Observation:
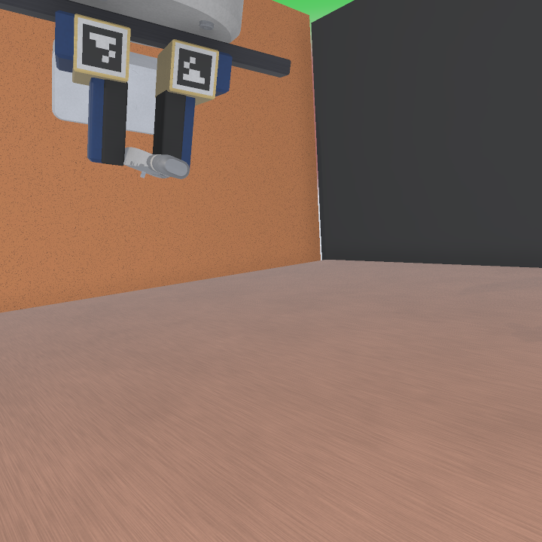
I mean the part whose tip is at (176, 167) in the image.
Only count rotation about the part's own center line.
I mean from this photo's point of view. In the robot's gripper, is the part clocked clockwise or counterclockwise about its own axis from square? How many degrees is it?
Clockwise, 14.9°
